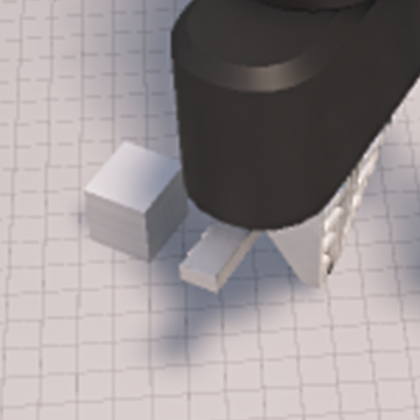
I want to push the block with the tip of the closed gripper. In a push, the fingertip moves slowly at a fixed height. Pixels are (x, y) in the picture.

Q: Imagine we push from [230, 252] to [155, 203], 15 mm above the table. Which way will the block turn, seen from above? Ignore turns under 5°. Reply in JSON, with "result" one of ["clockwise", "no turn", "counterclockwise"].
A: {"result": "no turn"}
